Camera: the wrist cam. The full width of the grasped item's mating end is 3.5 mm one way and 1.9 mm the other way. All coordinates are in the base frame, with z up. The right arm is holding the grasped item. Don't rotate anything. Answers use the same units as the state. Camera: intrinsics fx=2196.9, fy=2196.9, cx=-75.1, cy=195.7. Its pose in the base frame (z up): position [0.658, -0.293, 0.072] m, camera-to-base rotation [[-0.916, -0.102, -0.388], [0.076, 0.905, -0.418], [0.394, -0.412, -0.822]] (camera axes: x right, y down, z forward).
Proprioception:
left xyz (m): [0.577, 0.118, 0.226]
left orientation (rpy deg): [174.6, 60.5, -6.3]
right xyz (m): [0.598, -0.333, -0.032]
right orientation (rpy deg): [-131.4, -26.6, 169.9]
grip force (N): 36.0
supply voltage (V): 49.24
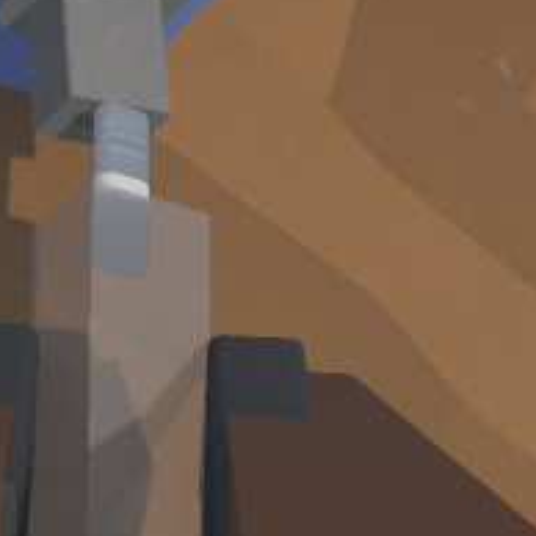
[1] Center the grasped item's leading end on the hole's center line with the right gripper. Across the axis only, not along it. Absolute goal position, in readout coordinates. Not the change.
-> [0.598, -0.333, -0.034]
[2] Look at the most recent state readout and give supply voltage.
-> 49.24 V
